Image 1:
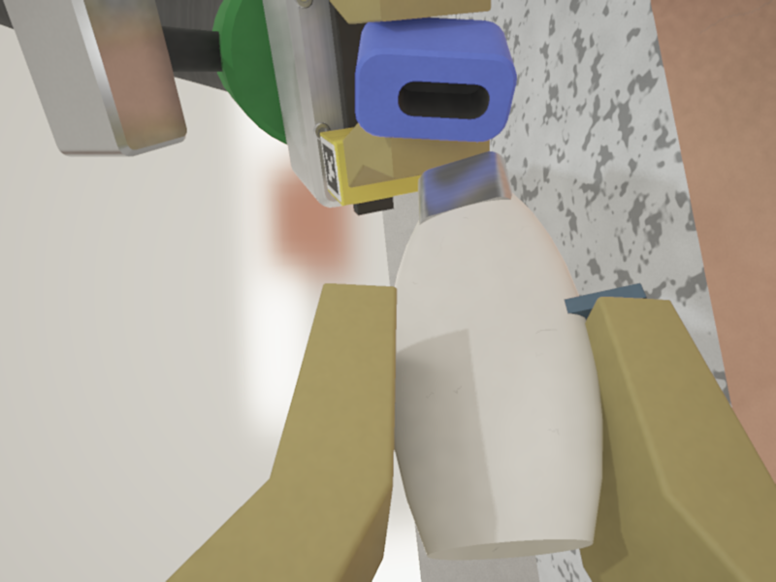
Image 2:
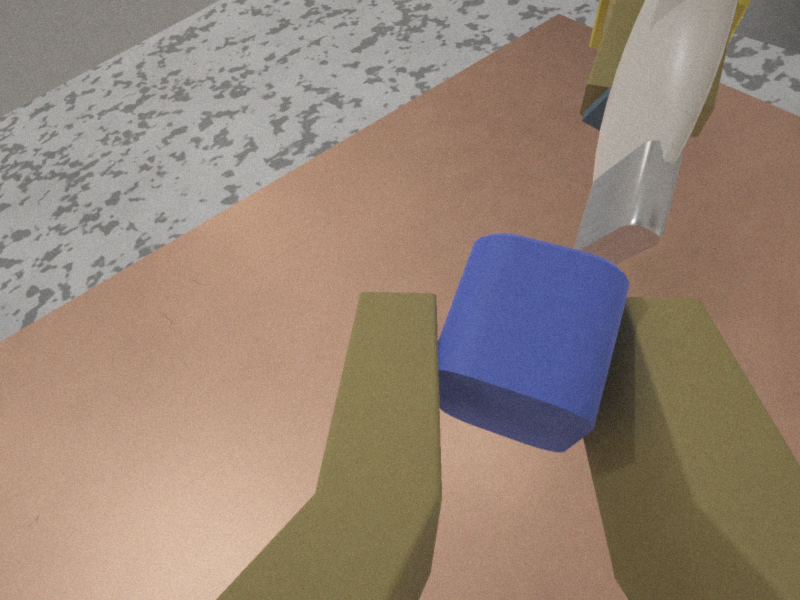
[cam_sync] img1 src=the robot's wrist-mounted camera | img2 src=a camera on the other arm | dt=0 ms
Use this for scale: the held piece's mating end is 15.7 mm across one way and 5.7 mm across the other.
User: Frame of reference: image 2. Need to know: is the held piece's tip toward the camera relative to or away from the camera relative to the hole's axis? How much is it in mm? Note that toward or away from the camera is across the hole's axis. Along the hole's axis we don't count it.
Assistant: Away, 4 mm
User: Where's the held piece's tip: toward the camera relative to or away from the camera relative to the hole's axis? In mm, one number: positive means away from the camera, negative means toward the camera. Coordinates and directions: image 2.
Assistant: 4
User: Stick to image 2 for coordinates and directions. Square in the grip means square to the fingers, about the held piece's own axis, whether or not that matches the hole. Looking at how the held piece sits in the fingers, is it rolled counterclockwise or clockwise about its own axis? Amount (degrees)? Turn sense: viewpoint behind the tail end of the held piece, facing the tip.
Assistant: Counterclockwise, 24 deg
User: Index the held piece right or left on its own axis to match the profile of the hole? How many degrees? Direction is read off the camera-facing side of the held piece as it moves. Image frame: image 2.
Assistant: Left, 24 deg
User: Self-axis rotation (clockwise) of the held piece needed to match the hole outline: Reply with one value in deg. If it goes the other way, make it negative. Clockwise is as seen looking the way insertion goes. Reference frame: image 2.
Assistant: 24
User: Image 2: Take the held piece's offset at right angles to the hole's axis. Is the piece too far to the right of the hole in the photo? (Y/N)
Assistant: Y
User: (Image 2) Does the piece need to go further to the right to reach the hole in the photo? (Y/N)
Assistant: N
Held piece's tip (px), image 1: [461, 173]
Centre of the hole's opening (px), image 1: [443, 100]
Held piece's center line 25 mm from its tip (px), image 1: [473, 273]
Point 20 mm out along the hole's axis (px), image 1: [449, 162]
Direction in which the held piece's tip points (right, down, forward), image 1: [0.03, -0.73, 0.68]
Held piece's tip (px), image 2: [612, 249]
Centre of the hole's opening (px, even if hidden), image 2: [539, 300]
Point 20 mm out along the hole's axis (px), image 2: [578, 174]
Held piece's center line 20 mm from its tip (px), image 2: [643, 134]
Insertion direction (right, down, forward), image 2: [-0.35, 0.88, -0.31]
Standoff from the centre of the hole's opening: 12 mm
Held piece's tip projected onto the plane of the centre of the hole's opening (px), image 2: [592, 326]
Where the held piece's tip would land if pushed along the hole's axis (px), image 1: [456, 137]
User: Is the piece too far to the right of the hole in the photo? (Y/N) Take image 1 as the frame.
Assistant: Y
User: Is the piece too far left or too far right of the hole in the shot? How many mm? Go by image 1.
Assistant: Right, 2 mm
